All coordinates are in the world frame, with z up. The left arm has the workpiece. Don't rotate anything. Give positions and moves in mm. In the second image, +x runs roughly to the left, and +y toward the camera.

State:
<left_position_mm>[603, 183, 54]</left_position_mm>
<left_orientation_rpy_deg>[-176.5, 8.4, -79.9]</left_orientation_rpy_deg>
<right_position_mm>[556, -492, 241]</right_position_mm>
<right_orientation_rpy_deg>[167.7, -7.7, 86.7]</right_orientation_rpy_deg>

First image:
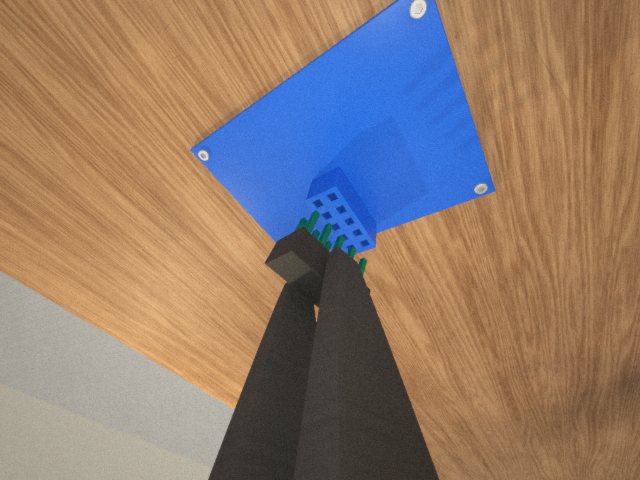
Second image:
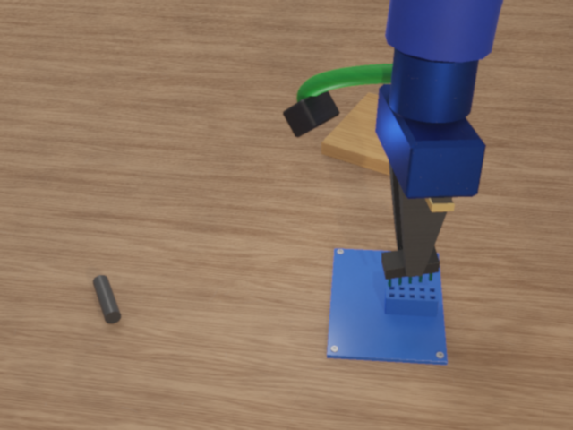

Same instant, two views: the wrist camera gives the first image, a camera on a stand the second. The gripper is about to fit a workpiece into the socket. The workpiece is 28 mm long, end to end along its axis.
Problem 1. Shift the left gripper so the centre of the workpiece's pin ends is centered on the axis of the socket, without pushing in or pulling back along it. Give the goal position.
[599, 183, 54]
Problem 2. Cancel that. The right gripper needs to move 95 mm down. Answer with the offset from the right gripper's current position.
[0, 0, -95]
